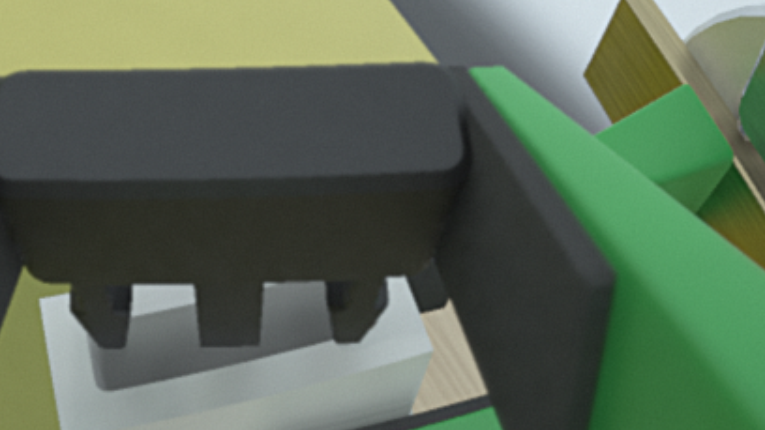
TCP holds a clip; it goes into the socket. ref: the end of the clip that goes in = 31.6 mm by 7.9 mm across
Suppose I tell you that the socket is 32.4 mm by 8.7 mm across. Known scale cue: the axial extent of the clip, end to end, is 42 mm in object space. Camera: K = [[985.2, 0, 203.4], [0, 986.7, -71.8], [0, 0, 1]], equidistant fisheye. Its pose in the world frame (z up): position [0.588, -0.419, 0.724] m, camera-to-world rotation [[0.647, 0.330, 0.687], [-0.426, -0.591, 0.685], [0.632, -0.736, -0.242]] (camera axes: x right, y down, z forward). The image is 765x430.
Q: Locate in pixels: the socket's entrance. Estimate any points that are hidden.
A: x=232, y=329
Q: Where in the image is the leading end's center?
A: x=229, y=314
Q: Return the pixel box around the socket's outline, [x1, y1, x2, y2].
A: [84, 263, 381, 394]
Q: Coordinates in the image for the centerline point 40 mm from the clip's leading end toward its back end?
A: x=226, y=137
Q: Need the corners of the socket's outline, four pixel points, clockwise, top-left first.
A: x=84, y=326, x=358, y=263, x=381, y=326, x=97, y=394
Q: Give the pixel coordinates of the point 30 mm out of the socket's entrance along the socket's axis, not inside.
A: x=222, y=187
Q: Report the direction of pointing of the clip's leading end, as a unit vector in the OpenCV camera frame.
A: [0.03, 0.66, 0.75]
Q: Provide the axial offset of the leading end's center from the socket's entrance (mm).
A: 4.5 mm
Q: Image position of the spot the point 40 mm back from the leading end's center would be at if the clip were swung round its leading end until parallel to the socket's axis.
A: x=213, y=86
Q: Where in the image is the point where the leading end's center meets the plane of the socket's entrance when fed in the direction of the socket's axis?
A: x=230, y=331
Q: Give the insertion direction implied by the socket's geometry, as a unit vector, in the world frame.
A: [0.74, 0.00, -0.67]
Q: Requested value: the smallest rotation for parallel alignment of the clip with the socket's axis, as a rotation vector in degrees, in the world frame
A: [-4, 2, -5]
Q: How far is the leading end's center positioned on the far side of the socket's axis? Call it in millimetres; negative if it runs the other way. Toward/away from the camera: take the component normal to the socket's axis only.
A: -0.2
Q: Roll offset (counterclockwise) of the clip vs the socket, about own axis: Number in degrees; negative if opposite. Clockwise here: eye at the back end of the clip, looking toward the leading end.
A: -13
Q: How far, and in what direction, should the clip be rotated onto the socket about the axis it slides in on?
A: 13 degrees counterclockwise
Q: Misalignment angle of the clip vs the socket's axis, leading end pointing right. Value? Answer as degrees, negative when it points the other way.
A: -1
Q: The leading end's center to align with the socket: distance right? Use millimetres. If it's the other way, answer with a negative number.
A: 0.2
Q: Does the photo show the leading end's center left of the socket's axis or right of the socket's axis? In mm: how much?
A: left, 0.2 mm
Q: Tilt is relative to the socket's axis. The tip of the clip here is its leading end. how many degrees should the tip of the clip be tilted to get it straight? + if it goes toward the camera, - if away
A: +7°
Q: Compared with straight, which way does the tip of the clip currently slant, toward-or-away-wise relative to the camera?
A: Away from the camera
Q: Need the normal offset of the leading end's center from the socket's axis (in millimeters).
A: 0.3 mm
